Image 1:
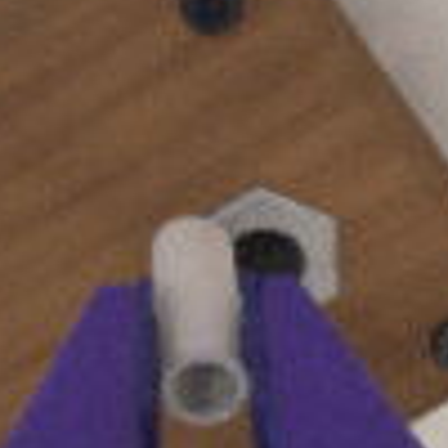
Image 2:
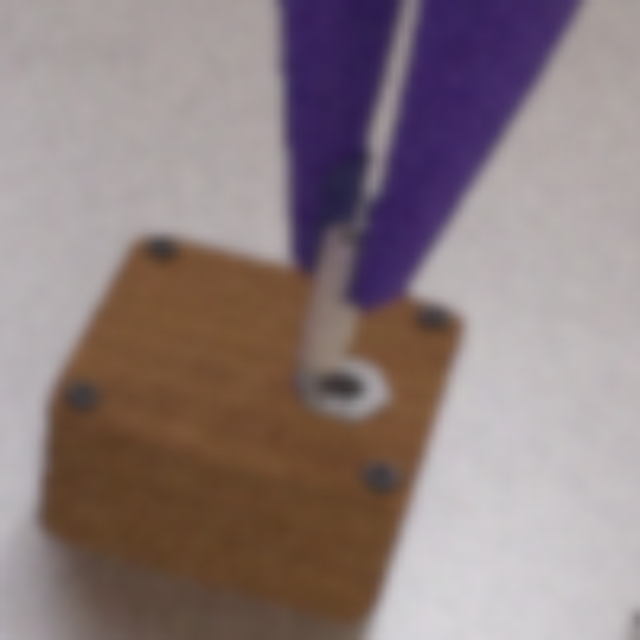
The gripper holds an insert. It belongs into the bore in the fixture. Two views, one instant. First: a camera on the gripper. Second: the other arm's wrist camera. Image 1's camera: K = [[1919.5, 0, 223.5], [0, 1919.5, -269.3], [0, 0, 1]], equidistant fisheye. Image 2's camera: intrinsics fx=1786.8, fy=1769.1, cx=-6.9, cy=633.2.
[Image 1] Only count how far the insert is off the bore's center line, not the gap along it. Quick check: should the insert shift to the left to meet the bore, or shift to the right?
It should shift to the right.

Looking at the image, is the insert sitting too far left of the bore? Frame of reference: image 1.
Yes

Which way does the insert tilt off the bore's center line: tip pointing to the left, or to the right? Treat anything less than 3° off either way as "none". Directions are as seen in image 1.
none

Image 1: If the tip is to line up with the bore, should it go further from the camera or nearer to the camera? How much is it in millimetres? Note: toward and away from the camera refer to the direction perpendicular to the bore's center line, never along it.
2.1 mm further

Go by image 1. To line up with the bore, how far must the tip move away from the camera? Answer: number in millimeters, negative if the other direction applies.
+2.1
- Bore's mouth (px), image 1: [263, 265]
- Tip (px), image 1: [191, 252]
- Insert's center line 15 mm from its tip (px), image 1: [199, 338]
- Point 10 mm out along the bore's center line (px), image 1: [270, 321]
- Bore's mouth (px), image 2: [341, 384]
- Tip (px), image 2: [320, 357]
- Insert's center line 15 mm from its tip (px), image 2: [340, 281]
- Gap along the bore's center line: 0.2 mm
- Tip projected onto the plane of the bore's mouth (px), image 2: [320, 359]
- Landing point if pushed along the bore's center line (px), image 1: [191, 250]
